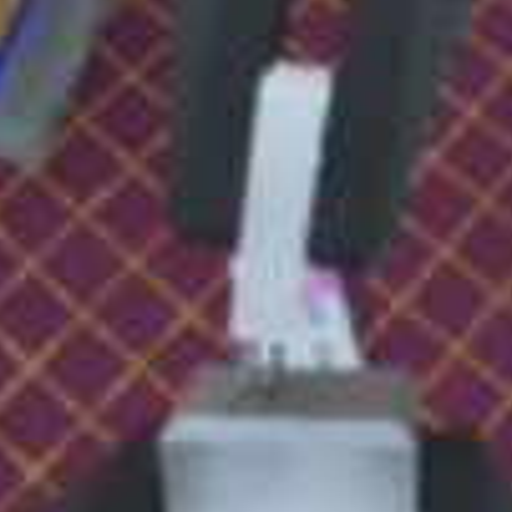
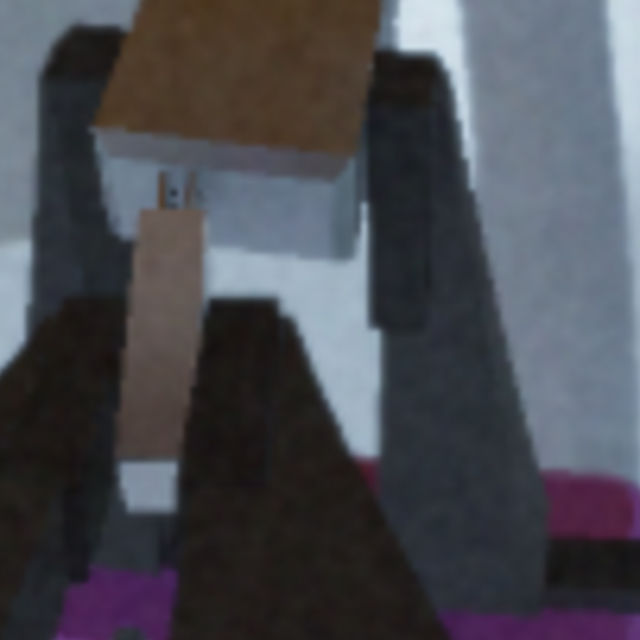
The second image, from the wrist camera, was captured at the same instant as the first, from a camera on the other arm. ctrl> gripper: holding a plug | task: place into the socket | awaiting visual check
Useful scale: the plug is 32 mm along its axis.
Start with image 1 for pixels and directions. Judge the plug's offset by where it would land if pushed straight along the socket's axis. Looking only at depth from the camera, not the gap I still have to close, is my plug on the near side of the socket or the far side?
It's on the far side.

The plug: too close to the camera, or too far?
Too far

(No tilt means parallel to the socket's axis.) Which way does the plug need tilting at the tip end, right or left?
Right

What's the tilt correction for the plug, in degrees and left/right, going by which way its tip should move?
9° right
